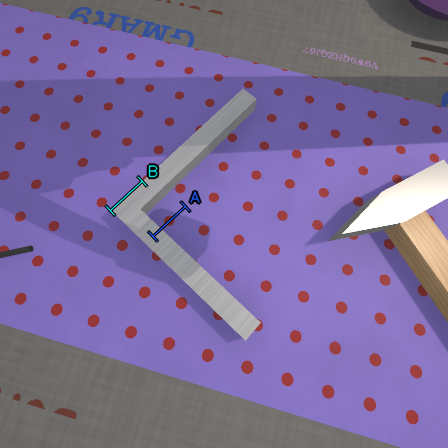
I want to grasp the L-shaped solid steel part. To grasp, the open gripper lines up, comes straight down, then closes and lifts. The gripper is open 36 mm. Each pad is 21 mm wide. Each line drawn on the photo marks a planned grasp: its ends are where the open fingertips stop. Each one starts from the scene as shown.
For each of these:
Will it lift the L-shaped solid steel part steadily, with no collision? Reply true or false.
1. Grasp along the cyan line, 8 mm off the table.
false
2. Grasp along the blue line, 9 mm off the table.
false
